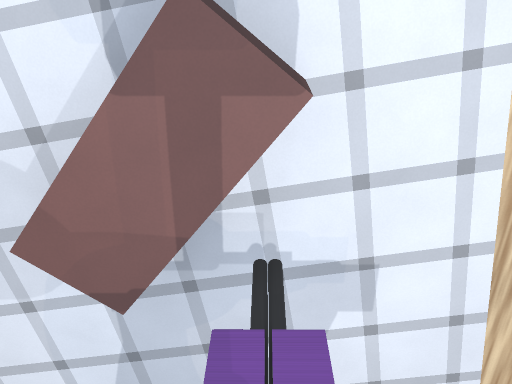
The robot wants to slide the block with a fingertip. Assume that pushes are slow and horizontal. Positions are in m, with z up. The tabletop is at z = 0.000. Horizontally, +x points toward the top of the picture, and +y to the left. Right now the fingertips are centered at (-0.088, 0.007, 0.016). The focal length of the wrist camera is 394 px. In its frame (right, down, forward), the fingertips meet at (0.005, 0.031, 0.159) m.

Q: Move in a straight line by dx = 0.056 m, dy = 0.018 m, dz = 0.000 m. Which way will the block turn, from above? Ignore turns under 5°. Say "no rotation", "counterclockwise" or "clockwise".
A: counterclockwise
